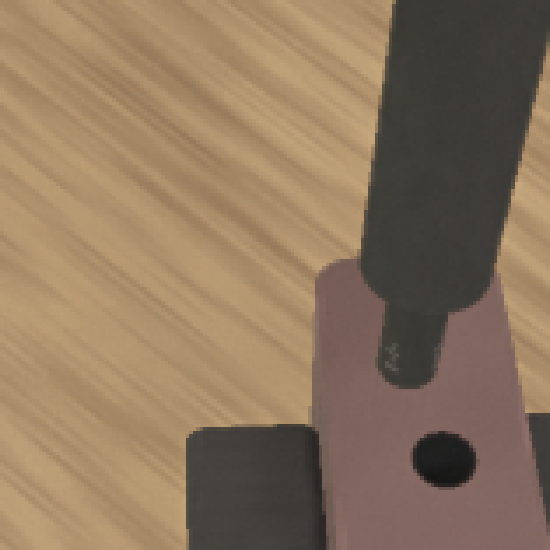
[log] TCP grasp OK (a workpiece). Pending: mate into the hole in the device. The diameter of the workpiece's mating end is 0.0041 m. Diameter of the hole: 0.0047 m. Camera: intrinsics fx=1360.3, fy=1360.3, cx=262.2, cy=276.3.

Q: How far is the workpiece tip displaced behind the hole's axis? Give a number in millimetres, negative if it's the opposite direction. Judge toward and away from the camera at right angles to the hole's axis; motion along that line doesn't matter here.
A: 2
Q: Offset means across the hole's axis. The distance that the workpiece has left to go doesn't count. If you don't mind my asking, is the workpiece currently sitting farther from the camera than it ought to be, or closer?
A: farther
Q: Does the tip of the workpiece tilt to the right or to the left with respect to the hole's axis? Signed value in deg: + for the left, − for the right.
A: 2
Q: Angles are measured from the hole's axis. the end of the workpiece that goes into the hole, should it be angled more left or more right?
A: right
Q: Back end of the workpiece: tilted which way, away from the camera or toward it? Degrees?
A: Away from the camera, 7°
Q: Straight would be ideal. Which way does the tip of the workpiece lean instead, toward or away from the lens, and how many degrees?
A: Toward the lens, 7°
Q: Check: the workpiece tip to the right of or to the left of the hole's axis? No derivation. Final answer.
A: Left
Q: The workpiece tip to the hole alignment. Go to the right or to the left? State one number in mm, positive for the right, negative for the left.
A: 4
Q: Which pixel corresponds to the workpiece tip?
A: (406, 367)
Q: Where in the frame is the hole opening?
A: (444, 459)
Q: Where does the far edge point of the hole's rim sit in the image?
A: (448, 432)
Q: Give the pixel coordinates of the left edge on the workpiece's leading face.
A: (376, 361)
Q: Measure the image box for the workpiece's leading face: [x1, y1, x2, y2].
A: [376, 344, 436, 390]
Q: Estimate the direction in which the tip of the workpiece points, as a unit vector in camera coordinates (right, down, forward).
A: [-0.05, 0.69, 0.72]
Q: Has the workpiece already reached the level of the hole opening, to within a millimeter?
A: No
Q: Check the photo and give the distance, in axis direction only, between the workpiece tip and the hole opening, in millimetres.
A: 8
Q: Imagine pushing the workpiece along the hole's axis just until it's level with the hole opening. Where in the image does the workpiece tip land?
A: (398, 428)
